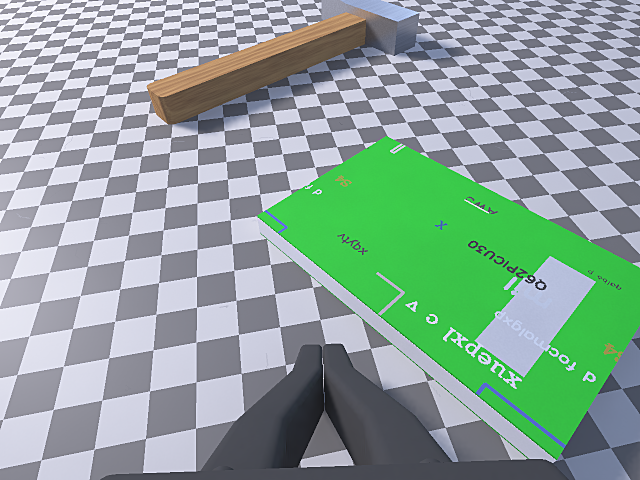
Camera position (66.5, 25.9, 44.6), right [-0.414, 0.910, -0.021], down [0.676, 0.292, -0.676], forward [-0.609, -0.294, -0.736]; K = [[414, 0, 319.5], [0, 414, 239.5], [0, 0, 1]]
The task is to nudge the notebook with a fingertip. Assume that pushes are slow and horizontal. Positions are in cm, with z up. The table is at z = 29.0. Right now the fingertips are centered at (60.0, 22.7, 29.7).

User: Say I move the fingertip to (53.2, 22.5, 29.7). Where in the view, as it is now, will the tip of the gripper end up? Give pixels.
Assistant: (376, 242)

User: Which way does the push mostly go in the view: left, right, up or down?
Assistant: up

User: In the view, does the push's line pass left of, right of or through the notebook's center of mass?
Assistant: Left of it

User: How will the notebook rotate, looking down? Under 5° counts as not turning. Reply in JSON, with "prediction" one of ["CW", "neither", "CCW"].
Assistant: {"prediction": "CW"}

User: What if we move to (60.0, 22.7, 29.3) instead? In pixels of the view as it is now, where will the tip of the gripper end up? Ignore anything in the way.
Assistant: (323, 370)
